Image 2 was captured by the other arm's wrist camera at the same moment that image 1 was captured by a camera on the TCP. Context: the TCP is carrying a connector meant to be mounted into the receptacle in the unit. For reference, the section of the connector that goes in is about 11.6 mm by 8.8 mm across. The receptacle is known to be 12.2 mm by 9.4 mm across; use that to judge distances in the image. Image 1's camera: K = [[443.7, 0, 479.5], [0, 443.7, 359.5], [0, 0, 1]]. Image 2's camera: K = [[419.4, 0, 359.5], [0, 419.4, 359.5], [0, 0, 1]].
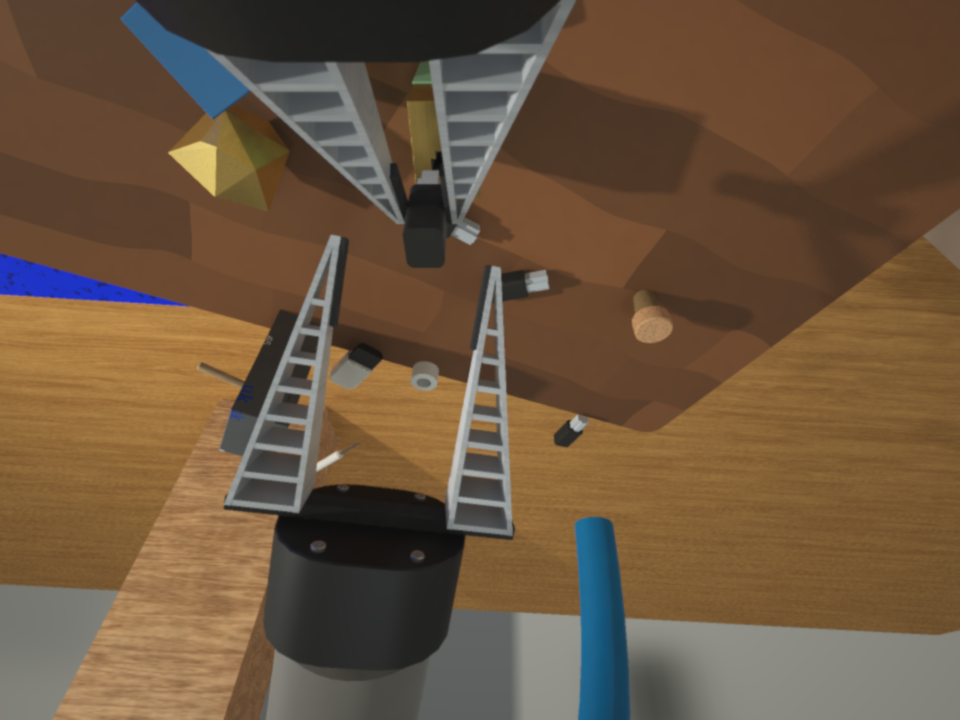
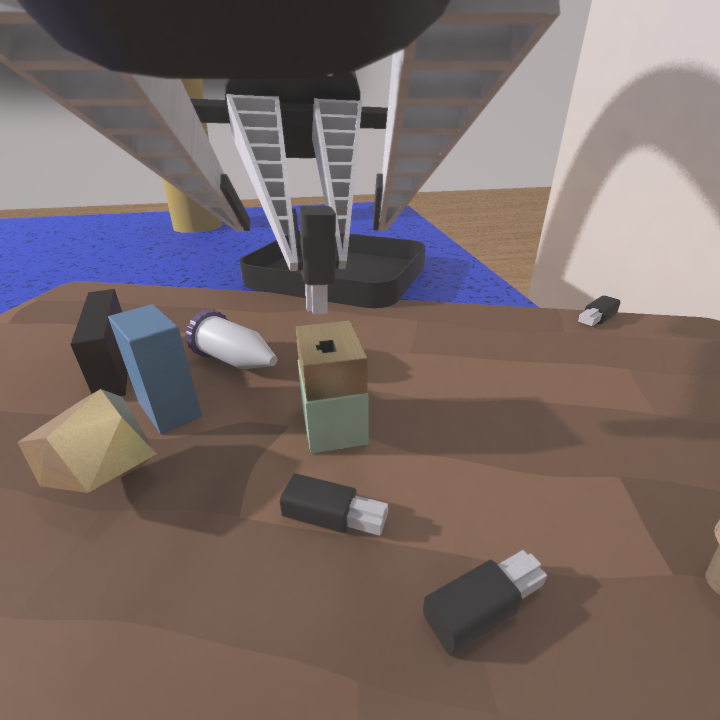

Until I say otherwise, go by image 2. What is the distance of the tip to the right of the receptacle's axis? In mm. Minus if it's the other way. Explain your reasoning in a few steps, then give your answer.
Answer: Tip at [318, 308], receptacle at [327, 346]
Gap along the axis ≈ 19.9 mm
Pushed straight in, it lands at [320, 345]
Its miss has a component of 7.0 px to the left
Scale that way ≈ 2.03 px/mm
Offset = 7.0 / 2.03 = 3.4 mm
Answer: -3.4
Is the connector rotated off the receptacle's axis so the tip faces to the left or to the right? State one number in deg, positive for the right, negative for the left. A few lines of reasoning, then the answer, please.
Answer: Tip at [318, 308]
30 mm back along its center line: [317, 245]
If it were straight, that would be at [314, 245]
The difference has a component of 3.5 px to the right
At about 2.33 px/mm, that's 3.5 / 2.33 = 1.5 mm
Its rear end leans asin(1.5 / 30) = 3° that way, so its tip points to the left
Answer: -3
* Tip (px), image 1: [431, 183]
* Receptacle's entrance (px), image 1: [444, 165]
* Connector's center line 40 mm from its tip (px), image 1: [425, 241]
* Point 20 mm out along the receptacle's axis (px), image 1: [439, 187]
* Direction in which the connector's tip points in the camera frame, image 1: [-0.01, -0.76, 0.65]
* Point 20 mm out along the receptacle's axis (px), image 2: [325, 309]
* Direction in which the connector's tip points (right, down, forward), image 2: [-0.04, 0.85, 0.53]
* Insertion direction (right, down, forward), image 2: [0.01, 0.85, 0.53]
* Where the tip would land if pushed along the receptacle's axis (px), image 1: [436, 161]
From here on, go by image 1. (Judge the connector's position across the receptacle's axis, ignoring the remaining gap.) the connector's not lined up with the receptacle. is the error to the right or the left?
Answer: to the left
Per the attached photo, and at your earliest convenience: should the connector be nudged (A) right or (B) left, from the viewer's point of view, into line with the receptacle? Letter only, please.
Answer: A
